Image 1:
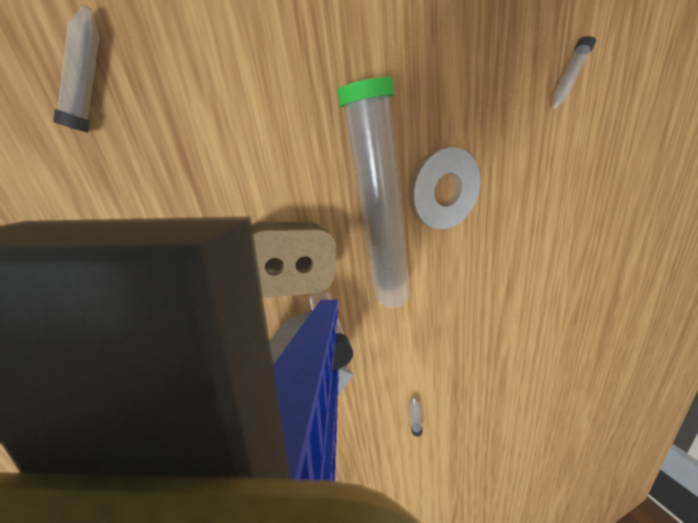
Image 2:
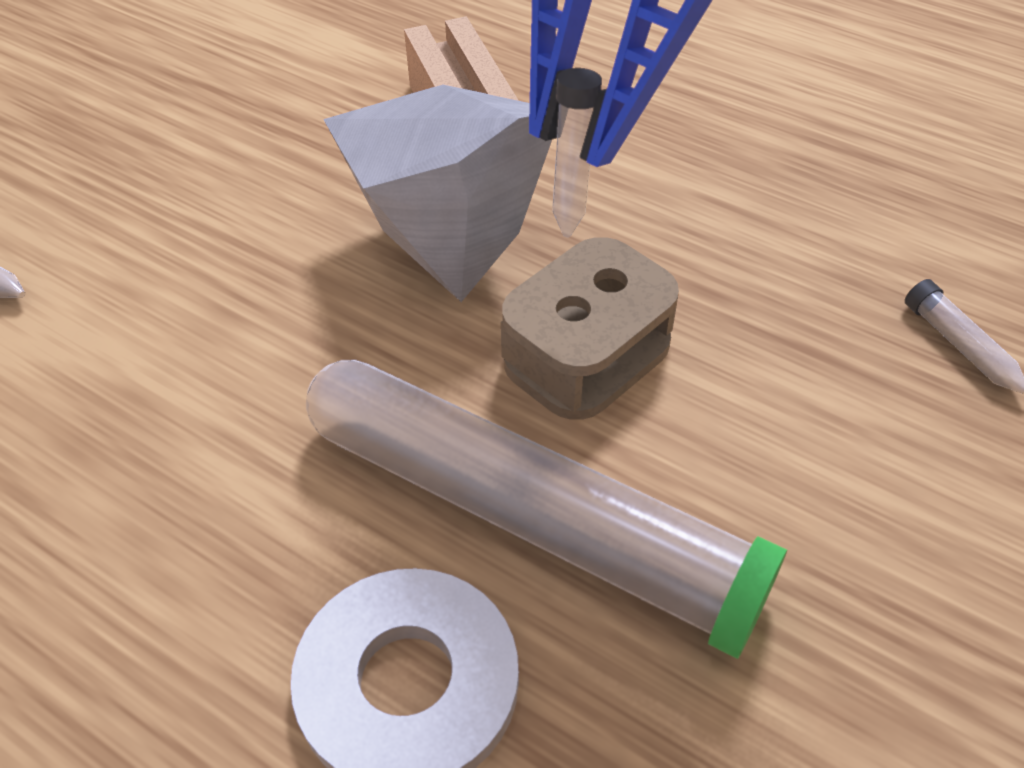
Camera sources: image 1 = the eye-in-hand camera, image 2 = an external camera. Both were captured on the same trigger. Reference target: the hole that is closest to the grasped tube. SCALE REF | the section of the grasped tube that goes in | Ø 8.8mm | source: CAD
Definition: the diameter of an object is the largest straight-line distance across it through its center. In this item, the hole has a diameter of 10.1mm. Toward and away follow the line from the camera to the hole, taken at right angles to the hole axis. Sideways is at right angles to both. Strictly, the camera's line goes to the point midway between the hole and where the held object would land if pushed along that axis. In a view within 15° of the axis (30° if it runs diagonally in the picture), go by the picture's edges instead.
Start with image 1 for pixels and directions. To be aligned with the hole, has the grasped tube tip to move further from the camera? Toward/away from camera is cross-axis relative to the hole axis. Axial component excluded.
no

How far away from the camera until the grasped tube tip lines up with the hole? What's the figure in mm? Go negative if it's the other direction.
-3.0

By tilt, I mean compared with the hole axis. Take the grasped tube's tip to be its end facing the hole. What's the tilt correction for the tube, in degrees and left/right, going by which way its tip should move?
7° left
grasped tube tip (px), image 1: (317, 290)
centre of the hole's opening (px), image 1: (304, 264)
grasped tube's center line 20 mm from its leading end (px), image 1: (324, 313)
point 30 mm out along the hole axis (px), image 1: (318, 287)
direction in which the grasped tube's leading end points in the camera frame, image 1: [-0.24, -0.38, 0.89]
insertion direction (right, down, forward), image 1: [-0.35, -0.32, 0.88]
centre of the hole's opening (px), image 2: (573, 308)
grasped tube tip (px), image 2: (567, 234)
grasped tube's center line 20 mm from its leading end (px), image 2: (572, 170)
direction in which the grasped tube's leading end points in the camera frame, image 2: [-0.03, 0.71, 0.70]
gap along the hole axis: 26.5 mm
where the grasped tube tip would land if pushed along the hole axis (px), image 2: (564, 303)
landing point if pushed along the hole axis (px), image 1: (305, 270)

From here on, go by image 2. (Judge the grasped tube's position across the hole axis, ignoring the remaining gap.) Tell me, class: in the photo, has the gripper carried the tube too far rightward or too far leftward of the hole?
It has carried it too far leftward.

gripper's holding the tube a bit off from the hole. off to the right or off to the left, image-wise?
to the left
